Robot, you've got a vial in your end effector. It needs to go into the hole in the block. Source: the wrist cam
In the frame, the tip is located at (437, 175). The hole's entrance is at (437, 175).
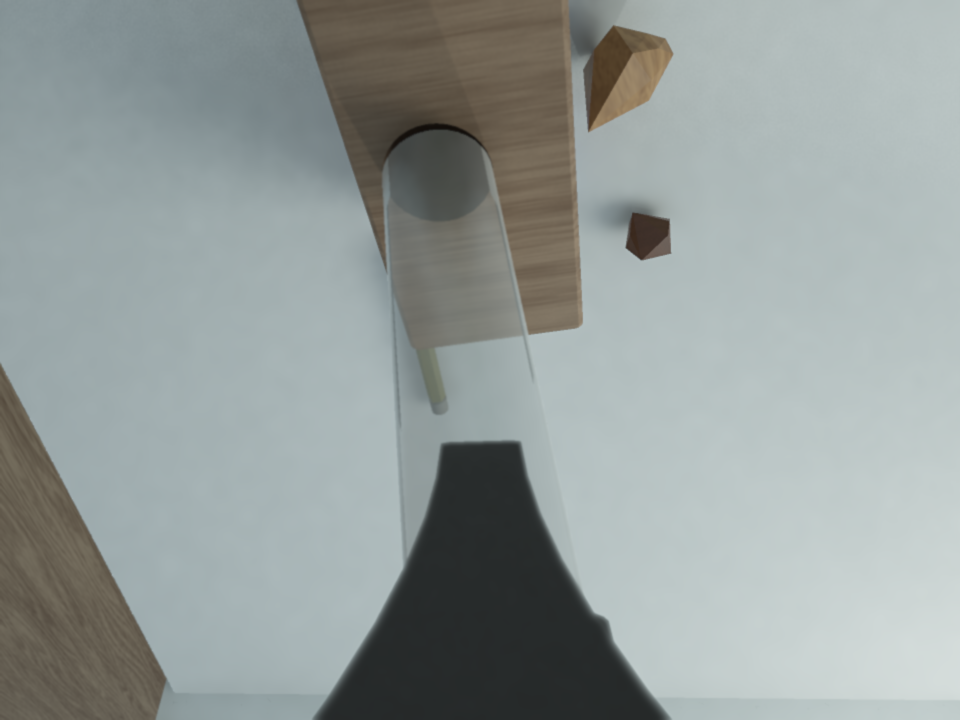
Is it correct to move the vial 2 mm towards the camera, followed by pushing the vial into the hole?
Not yet. That move goes the wrong way. Swing the vial's rear end 5 degrees left and 6 degrees towards the camera, pivoting on its tip. Move the vial 2 mm away from the camera. Then guide it straight in.
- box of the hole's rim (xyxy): [382, 123, 492, 221]
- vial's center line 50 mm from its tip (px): (459, 336)
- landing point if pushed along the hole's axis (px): (437, 168)
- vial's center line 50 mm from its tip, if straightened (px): (436, 317)
